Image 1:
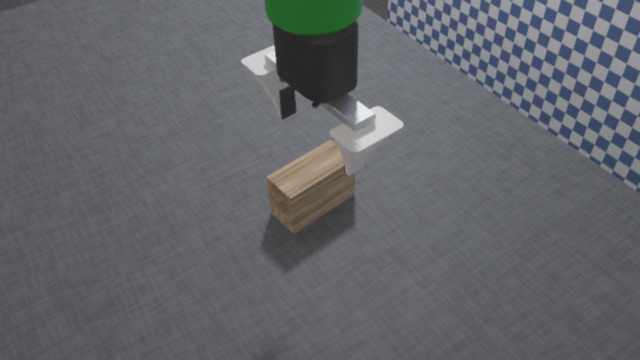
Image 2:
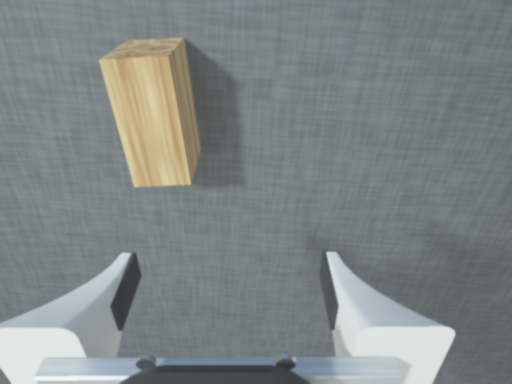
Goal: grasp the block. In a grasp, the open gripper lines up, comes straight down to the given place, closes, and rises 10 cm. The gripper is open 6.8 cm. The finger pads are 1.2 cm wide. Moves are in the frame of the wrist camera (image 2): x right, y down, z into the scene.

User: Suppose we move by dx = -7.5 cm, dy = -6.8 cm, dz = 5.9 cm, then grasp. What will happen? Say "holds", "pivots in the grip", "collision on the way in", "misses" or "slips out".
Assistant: collision on the way in

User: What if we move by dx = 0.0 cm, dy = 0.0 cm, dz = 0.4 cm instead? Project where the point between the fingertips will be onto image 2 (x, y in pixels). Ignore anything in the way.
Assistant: [230, 261]

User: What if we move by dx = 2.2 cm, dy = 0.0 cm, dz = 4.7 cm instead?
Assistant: [279, 245]

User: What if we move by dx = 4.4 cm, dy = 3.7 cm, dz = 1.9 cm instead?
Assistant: [336, 340]
